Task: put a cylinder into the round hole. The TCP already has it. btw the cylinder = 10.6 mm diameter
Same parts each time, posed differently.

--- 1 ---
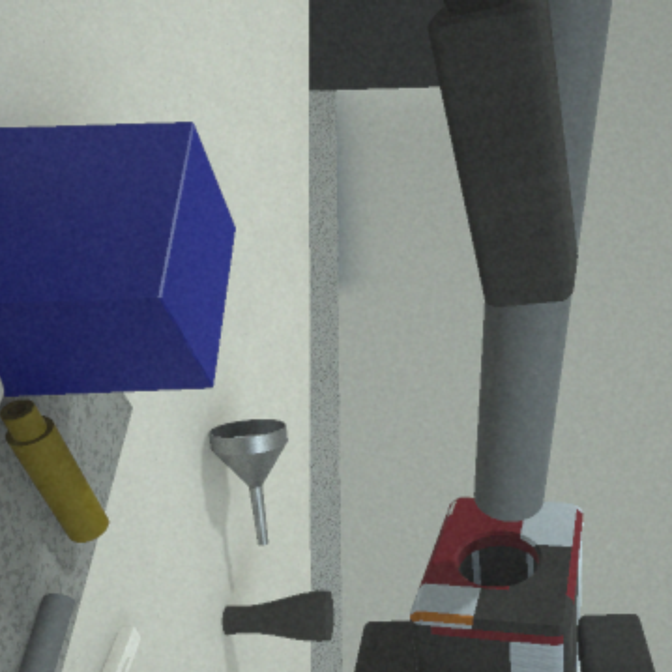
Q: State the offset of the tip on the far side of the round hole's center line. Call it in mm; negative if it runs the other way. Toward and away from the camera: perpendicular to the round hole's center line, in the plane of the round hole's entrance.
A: 2.3
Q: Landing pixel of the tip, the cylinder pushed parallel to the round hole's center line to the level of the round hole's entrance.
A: (510, 547)
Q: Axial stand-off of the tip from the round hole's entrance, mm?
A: 9.7 mm

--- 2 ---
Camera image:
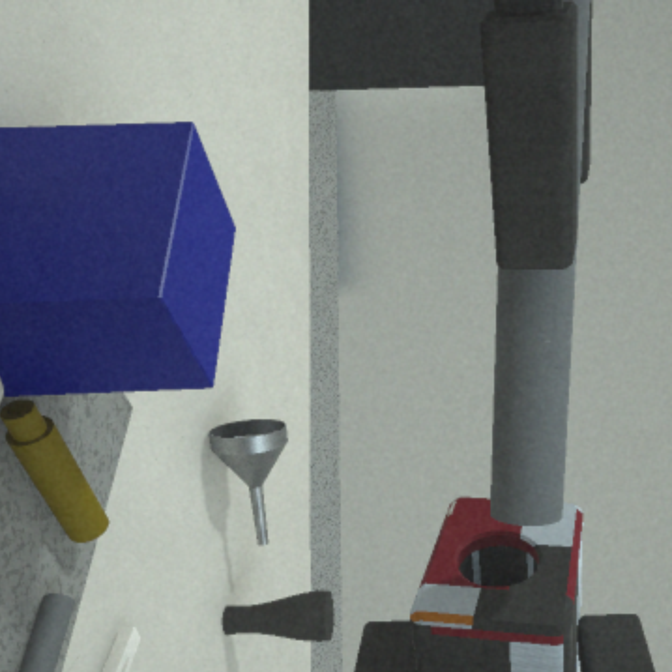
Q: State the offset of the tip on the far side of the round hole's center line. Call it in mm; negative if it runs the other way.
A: -2.0
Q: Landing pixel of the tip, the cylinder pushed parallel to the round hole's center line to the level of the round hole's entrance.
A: (527, 564)
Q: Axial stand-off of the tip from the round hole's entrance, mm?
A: 9.3 mm

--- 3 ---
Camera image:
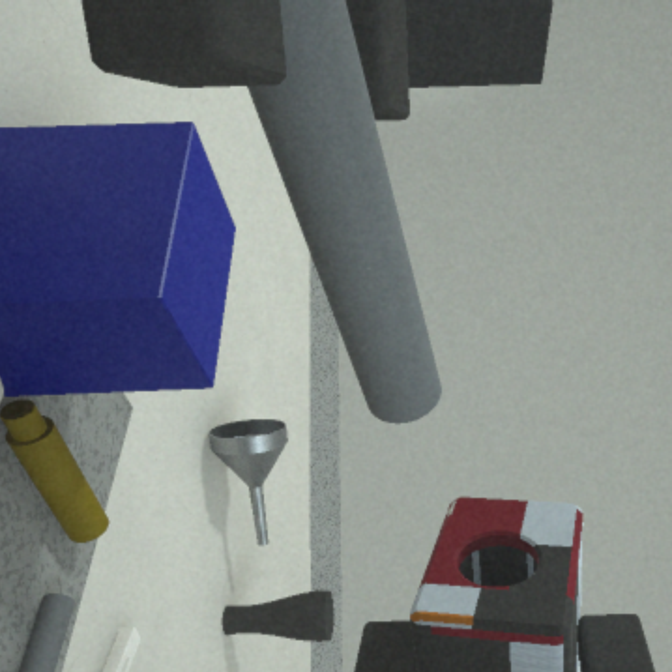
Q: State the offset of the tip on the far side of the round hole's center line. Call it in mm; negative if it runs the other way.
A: 3.4
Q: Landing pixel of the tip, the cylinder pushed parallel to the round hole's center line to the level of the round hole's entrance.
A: (422, 550)
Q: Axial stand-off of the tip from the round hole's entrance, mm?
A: 27.6 mm

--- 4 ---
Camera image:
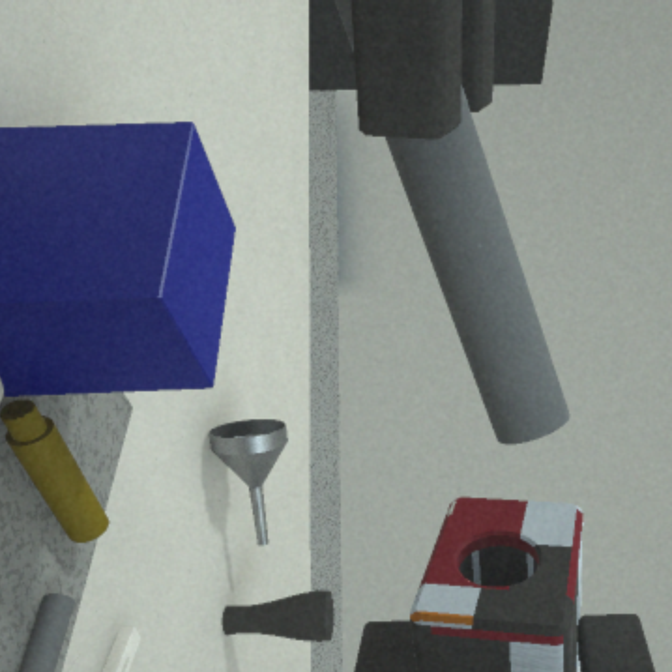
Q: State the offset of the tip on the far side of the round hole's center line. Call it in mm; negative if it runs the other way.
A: -0.7
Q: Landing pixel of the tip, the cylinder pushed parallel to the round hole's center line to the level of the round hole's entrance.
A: (535, 559)
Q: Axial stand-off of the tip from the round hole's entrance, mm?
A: 23.3 mm

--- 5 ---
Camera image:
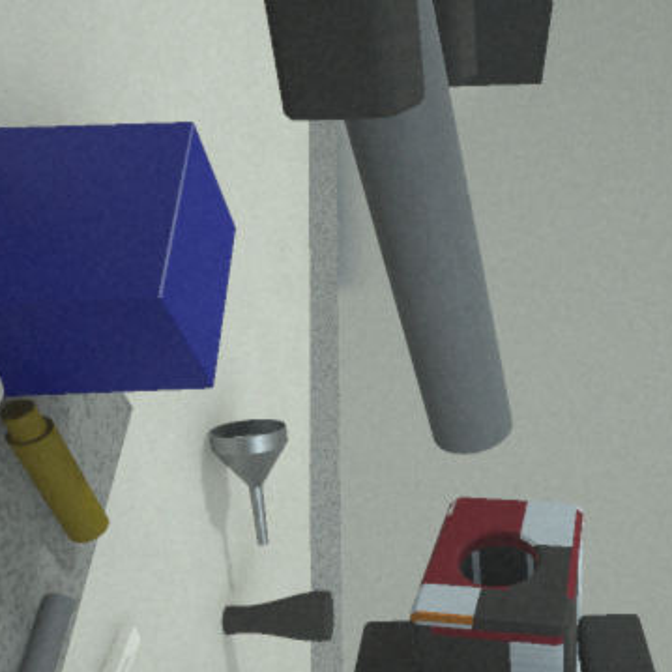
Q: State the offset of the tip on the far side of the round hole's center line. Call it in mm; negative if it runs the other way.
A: -5.7
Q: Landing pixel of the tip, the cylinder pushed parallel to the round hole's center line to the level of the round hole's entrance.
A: (482, 582)
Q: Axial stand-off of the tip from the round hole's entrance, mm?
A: 26.2 mm

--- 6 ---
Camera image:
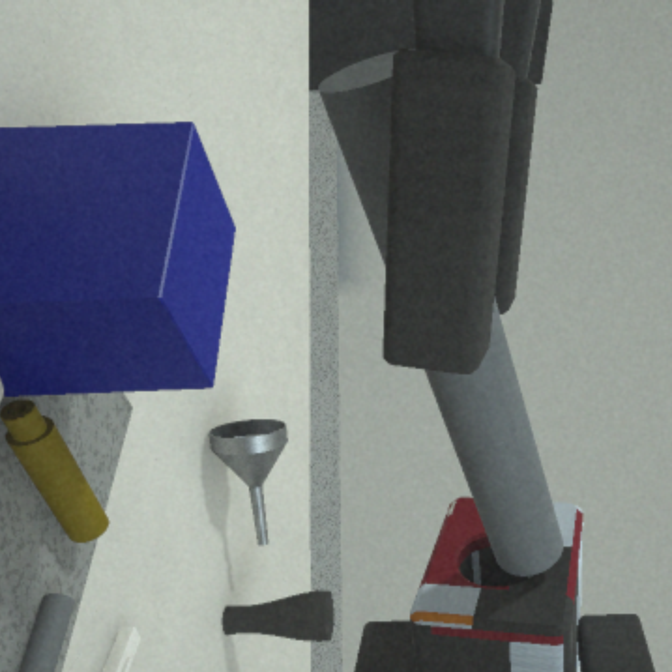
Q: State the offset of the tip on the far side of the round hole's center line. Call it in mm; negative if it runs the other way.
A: -1.0
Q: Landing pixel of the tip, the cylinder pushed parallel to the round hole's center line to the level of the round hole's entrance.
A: (529, 560)
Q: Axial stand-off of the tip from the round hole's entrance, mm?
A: 2.3 mm

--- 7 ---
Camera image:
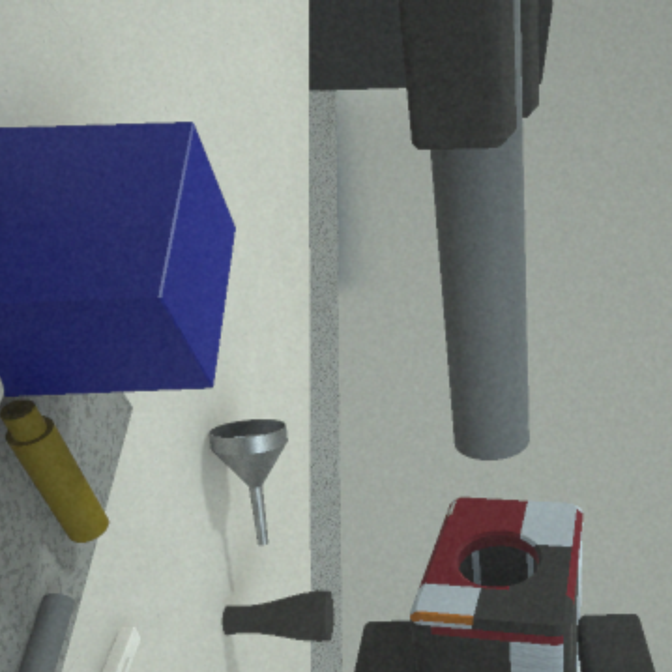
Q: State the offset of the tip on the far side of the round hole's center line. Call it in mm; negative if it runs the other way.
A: 0.0
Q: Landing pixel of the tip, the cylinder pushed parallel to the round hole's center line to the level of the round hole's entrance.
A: (497, 557)
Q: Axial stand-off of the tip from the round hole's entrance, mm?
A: 20.9 mm
